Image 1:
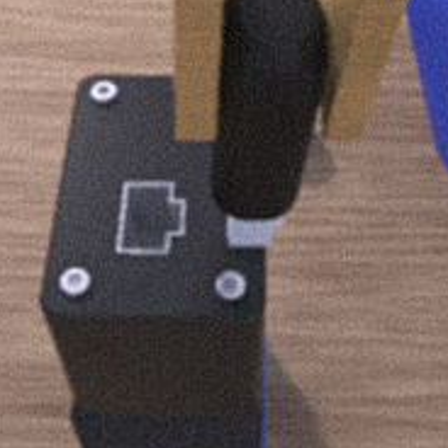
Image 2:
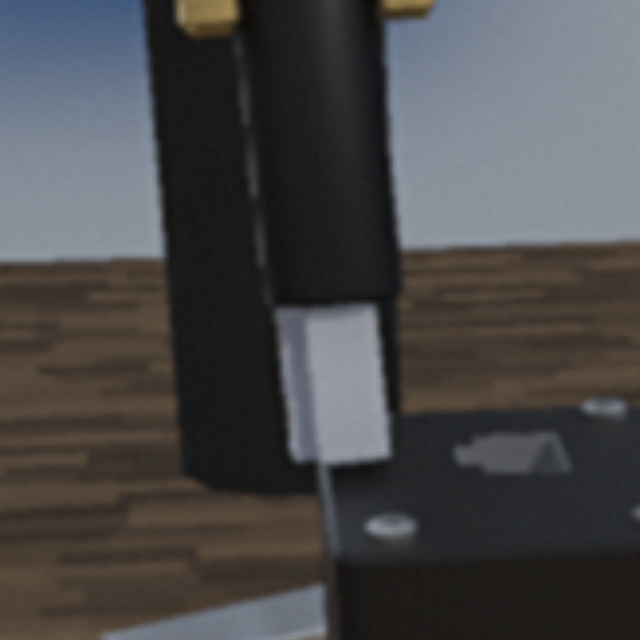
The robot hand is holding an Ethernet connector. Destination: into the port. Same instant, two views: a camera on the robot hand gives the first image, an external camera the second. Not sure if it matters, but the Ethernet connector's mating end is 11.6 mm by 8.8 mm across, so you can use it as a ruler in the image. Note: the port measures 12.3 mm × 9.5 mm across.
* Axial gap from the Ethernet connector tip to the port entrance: 0.9 mm
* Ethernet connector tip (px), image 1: (247, 213)
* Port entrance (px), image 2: (521, 453)
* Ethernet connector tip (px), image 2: (350, 453)
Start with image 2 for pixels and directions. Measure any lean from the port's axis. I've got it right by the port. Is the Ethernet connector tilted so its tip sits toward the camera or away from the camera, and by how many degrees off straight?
Tip toward the camera, 7°
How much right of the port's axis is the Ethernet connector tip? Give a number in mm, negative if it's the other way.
-16.7
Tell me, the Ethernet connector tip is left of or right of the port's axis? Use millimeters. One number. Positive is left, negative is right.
16.7
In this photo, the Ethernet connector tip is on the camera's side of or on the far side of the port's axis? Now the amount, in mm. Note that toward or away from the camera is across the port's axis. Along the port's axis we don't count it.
Camera's side, 1.7 mm
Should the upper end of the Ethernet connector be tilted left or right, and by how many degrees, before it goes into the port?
Right, 3 degrees
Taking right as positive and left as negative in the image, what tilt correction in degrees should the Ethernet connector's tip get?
-3°
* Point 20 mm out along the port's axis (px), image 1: (135, 146)
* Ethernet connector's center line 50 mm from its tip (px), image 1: (272, 37)
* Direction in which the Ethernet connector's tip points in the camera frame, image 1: [-0.04, 0.56, 0.82]
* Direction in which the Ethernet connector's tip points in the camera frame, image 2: [0.07, 0.95, 0.32]
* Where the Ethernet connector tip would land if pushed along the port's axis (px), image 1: (247, 216)
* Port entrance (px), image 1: (145, 216)
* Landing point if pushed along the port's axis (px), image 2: (350, 462)
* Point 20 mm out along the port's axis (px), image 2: (516, 250)
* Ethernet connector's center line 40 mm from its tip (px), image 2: (305, 26)
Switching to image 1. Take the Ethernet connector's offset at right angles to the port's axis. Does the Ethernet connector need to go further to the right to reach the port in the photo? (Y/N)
N
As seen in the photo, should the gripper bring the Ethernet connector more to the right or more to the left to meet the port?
It should bring it more to the left.
